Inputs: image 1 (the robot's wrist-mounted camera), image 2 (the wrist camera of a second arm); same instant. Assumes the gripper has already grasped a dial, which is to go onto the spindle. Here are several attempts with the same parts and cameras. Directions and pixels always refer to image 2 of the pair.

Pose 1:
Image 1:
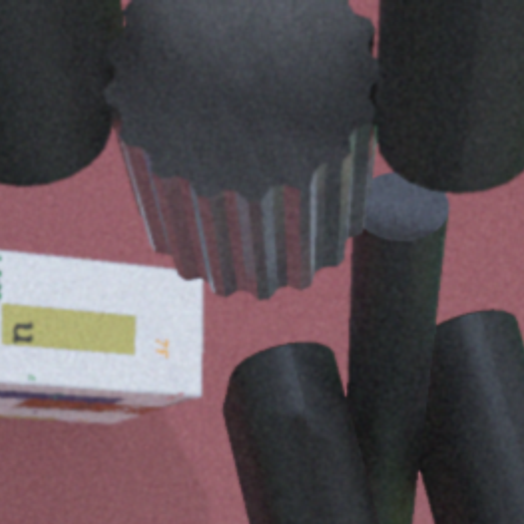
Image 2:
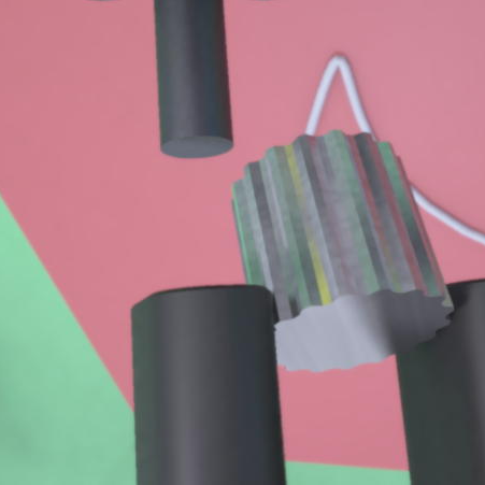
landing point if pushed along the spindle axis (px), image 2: (311, 139)
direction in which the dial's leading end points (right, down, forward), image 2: [-0.14, -0.82, 0.56]
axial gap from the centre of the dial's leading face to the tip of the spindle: 5.7 mm

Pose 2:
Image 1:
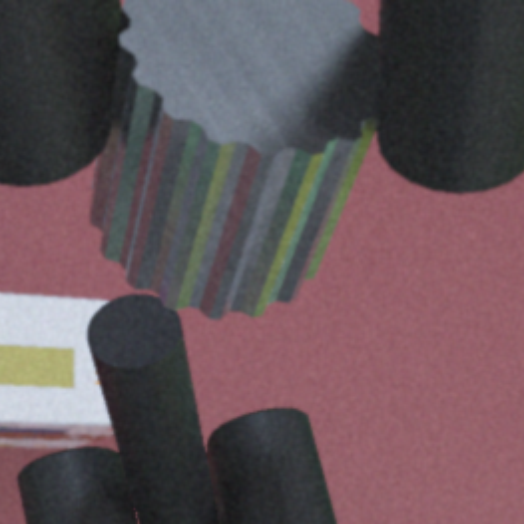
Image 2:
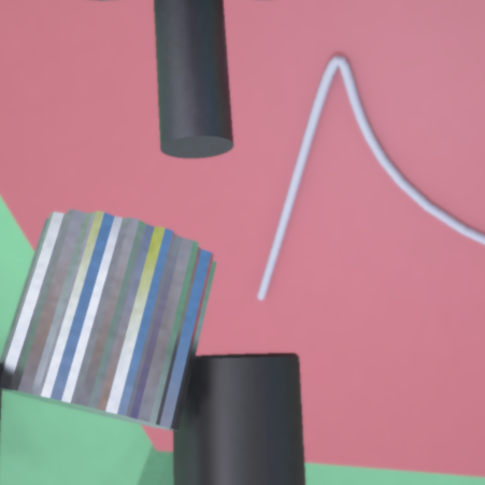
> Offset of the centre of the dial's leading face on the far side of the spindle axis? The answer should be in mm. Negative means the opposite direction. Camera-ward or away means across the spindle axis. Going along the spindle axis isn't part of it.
0.8
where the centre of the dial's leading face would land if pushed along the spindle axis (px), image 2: (128, 152)
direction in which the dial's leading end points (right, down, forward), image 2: [0.21, -0.91, 0.35]
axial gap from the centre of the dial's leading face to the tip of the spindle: 11.2 mm

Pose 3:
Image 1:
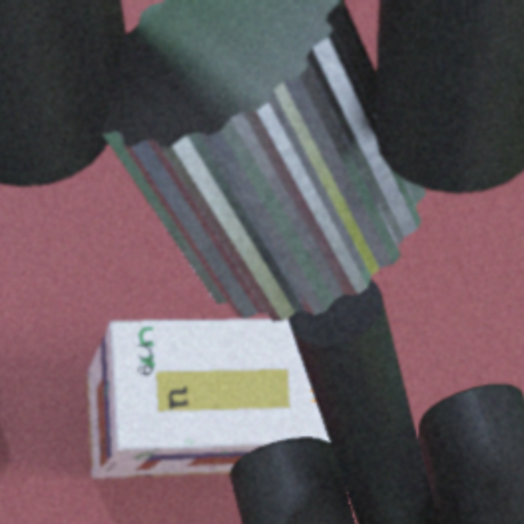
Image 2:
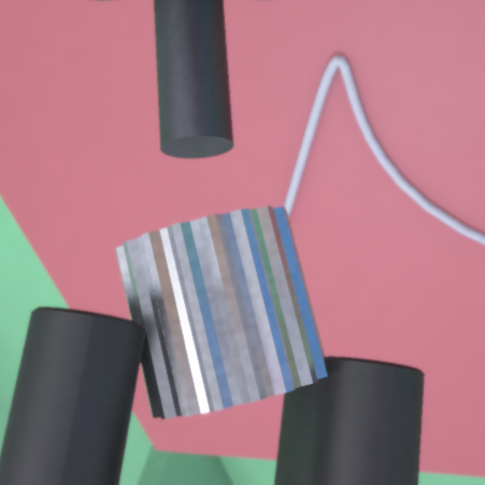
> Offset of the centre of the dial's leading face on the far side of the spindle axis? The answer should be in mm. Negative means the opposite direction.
-0.1
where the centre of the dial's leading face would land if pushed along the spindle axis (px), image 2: (197, 147)
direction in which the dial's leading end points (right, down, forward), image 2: [-0.24, -0.96, 0.17]
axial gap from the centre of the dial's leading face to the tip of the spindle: 10.2 mm

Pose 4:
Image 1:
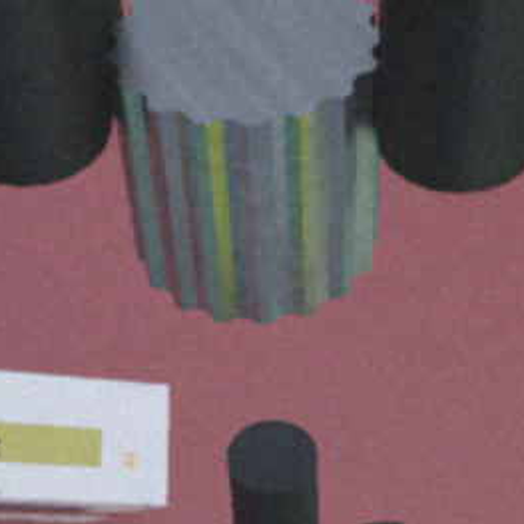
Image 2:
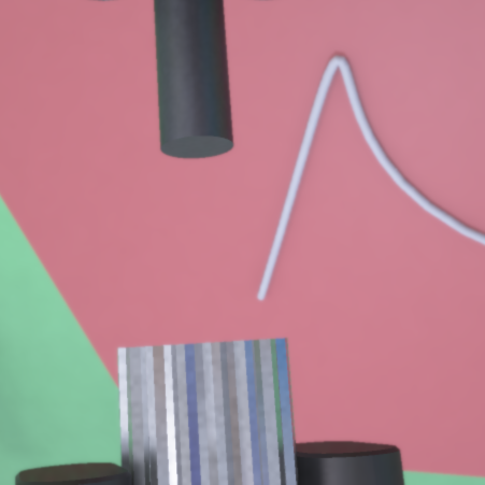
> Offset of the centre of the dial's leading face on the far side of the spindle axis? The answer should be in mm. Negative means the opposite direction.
5.6
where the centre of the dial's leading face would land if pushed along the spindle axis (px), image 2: (192, 161)
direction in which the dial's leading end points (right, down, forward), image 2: [-0.06, -0.98, 0.20]
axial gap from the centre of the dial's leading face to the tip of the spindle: 22.9 mm

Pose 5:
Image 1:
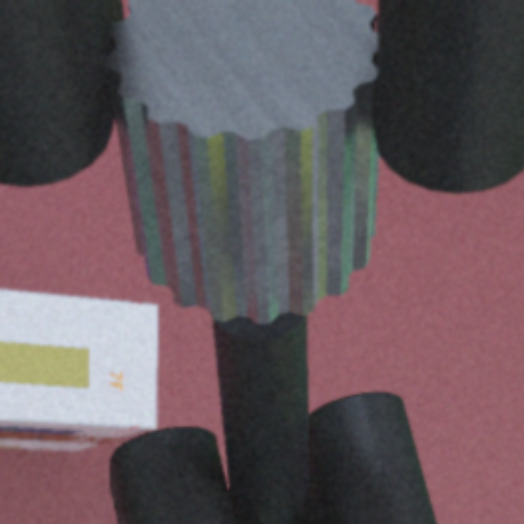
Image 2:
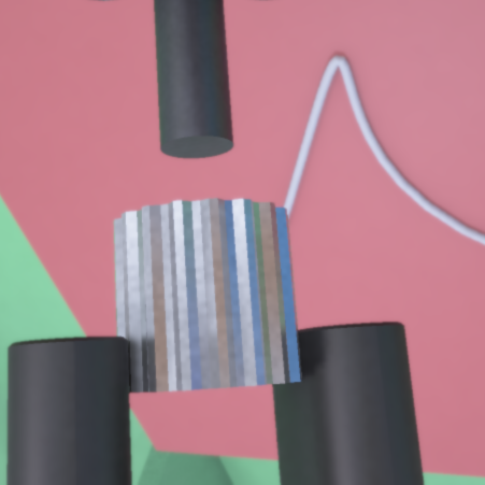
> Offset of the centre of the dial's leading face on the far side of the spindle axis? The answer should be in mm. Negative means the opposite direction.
0.0
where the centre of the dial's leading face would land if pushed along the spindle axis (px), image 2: (197, 147)
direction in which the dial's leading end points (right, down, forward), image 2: [-0.06, -0.97, 0.24]
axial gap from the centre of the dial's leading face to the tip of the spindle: 8.8 mm

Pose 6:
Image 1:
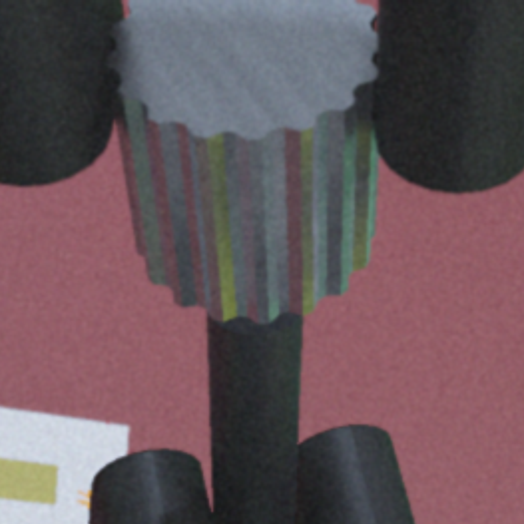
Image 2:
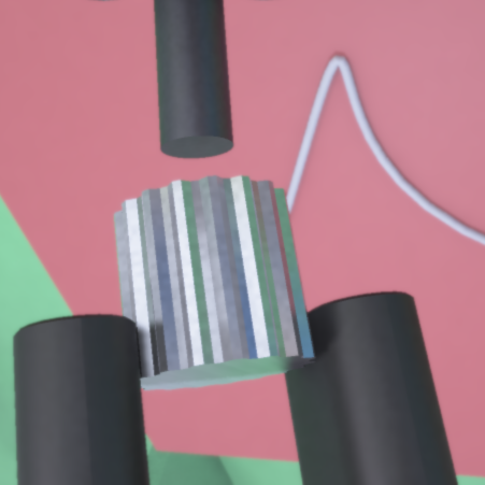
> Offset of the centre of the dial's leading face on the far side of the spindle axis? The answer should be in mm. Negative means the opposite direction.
-0.1
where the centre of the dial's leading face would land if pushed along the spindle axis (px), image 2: (197, 147)
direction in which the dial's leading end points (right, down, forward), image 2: [-0.14, -0.93, 0.36]
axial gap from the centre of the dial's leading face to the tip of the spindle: 7.7 mm
